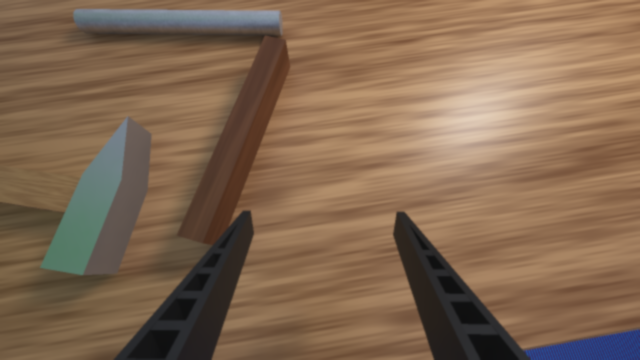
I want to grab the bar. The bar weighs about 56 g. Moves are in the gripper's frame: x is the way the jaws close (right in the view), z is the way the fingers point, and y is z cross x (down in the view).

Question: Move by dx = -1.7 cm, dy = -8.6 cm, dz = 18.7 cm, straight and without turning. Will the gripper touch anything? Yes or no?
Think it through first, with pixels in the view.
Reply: Path of the gripper's tip: (323, 222) to (306, 36)
Height above the table: 7.0 cm to -0.2 cm
After 10.6 cm, a finger hits the bar at (260, 100).
Answer: Yes
